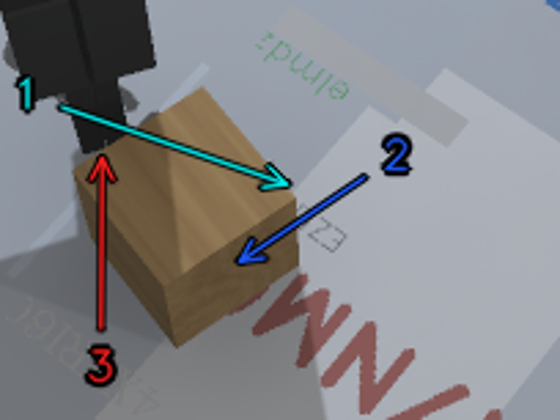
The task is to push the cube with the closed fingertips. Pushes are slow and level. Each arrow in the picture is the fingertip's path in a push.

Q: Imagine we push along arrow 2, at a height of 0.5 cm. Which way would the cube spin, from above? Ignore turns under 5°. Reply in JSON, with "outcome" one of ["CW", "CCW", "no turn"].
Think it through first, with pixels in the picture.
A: The push goes from (364, 177) to (240, 261).
In the picture, it goes mostly left.
The center of mass is at (189, 219). Projected to the push's height, it's at (193, 244).
The push's line passes below the center of mass.
Pushing left, below the center of mass, turns it clockwise.
Answer: {"outcome": "CW"}
